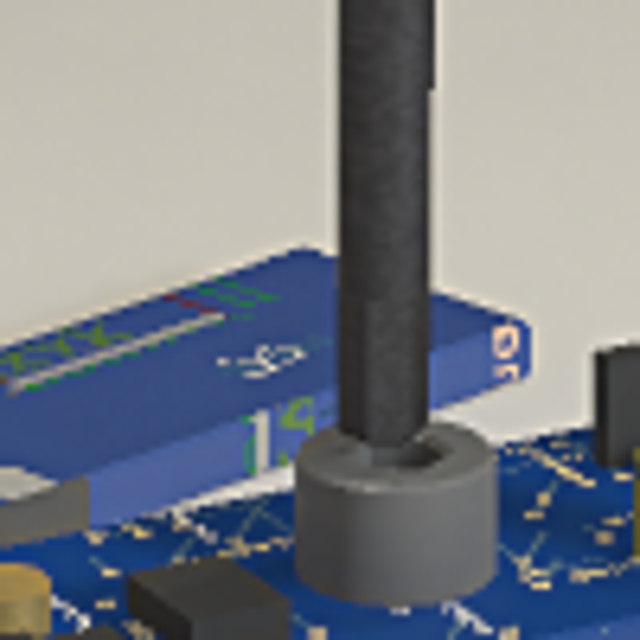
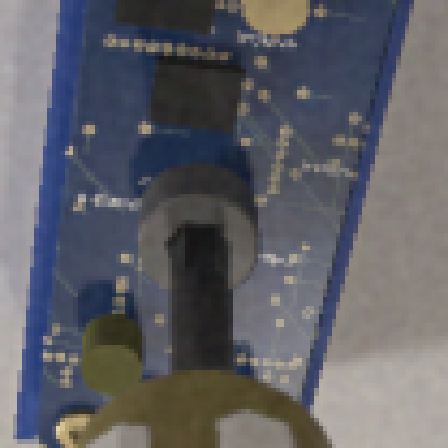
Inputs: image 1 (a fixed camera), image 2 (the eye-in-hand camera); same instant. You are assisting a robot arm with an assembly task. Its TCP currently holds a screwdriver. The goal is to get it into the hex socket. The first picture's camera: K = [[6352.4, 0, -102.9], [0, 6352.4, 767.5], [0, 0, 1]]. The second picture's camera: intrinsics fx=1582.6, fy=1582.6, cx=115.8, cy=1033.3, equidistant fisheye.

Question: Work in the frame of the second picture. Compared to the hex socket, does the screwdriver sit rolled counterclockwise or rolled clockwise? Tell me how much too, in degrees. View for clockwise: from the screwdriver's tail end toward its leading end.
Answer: 10 deg counterclockwise
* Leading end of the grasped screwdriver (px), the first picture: [383, 431]
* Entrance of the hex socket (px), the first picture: [396, 449]
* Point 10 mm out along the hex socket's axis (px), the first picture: [397, 304]
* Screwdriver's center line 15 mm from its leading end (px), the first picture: [384, 211]
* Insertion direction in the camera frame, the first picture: [0.03, 0.91, 0.41]
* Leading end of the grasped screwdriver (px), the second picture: [200, 246]
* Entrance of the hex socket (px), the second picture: [198, 248]
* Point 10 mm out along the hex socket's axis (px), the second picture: [199, 294]
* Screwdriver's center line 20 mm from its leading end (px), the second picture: [201, 344]
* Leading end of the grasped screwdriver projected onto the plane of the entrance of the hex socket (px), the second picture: [200, 240]
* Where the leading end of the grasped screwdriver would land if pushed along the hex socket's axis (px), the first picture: [383, 452]

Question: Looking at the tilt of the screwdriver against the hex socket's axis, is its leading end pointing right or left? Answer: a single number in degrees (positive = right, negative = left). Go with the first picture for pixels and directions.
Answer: 0
